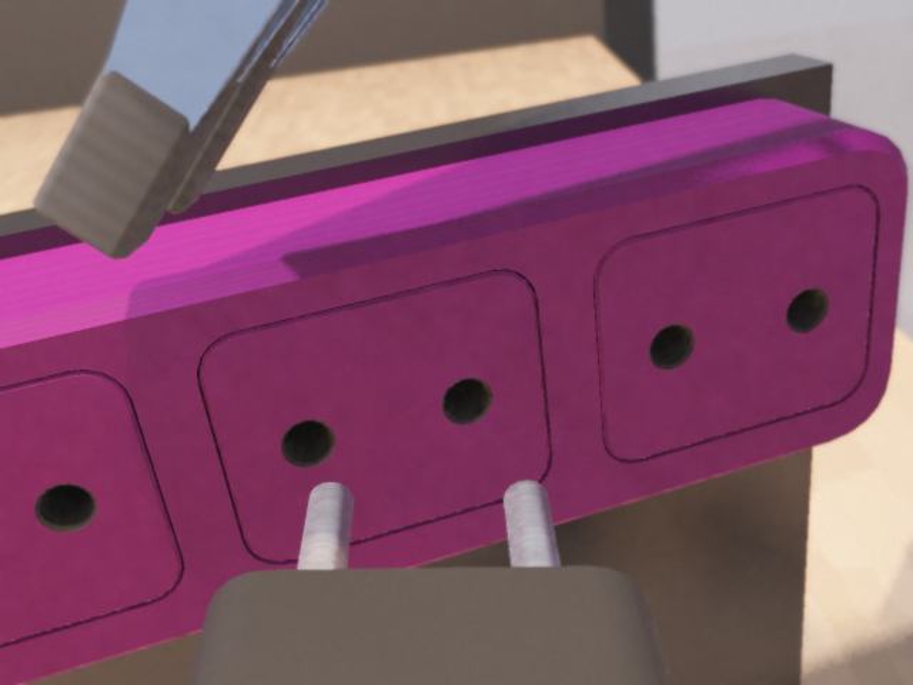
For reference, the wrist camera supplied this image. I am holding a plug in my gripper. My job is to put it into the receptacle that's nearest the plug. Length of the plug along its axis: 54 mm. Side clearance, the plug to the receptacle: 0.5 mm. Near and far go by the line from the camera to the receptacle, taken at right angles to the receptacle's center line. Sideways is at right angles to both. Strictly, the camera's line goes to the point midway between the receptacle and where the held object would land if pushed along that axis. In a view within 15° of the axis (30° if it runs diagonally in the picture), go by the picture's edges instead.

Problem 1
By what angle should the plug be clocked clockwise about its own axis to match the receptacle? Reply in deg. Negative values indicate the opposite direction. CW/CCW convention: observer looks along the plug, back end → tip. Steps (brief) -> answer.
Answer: Across its tip, its midline runs from (310, 497) to (546, 495)
Matched to the receptacle, that would run from (312, 509) to (546, 482)
So it's rolled about 7° clockwise
=> -7

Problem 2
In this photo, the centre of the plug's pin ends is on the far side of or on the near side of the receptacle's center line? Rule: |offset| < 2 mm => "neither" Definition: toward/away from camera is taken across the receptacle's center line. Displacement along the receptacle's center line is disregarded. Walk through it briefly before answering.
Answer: Tip at (429, 496), receptacle at (389, 422)
Gap along the axis ≈ 18.1 mm
Pushed straight in, it lands at (386, 411)
Its miss has a component of 11.2 px to the near side
Scale that way ≈ 7.44 px/mm
Offset = 11.2 / 7.44 = 1.5 mm
=> neither

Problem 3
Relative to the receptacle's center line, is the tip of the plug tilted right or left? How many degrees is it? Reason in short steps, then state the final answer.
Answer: Tip at (429, 496)
20 mm back along its center line: (429, 647)
If it were straight, that would be at (495, 630)
The difference has a component of 66.8 px left
At about 12.53 px/mm, that's 66.8 / 12.53 = 5.3 mm
Its back end leans asin(5.3 / 20) = 15° that way, so its tip points right
=> Right, 15 degrees

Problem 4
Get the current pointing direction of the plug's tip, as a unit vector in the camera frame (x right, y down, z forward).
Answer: [-0.03, -0.48, 0.88]

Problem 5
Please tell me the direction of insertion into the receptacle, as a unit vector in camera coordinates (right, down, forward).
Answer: [-0.29, -0.41, 0.86]

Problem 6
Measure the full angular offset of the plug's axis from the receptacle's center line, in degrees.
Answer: 16 degrees
